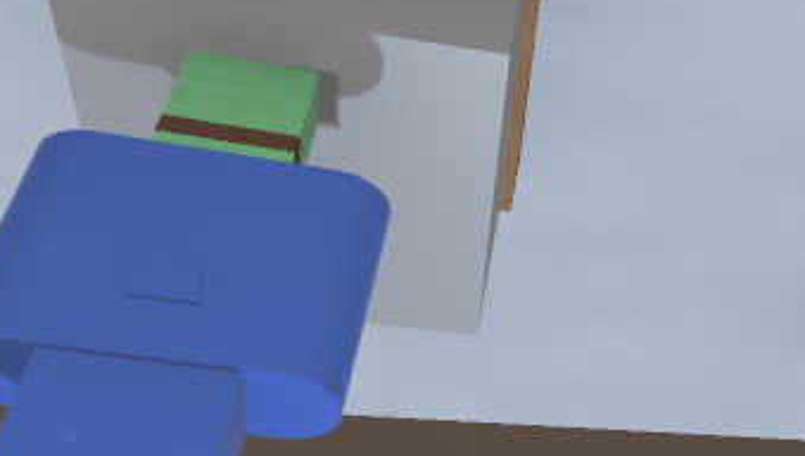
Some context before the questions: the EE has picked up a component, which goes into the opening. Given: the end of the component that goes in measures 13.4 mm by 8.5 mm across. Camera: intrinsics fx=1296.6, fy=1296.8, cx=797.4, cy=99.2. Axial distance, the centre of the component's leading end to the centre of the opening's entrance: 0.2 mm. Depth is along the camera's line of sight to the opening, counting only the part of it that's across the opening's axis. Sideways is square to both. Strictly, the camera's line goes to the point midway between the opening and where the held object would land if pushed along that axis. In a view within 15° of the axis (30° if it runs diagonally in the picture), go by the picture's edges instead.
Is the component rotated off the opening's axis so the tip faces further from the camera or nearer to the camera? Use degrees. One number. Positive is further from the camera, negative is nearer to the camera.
0

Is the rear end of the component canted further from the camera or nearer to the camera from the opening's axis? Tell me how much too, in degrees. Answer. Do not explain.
0°

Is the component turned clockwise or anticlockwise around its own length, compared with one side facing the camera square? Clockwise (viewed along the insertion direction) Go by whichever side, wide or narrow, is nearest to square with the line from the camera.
anticlockwise

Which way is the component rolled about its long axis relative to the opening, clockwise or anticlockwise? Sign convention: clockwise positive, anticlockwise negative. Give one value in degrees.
2

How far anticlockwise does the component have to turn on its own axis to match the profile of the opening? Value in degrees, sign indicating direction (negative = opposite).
2

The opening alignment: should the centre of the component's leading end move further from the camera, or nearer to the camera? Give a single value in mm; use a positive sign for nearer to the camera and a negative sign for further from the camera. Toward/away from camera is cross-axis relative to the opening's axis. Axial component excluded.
-0.6

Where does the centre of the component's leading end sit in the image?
(256, 85)

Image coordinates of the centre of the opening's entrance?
(269, 92)

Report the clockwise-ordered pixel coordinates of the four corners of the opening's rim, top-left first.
(200, 55), (333, 75), (335, 126), (207, 108)

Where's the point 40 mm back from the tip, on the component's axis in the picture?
(136, 417)

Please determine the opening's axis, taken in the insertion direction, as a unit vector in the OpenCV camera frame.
[-0.01, -0.74, 0.67]

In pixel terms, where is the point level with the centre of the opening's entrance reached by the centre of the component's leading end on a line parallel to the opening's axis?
(256, 84)

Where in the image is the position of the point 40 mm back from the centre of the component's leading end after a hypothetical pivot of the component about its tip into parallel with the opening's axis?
(136, 417)
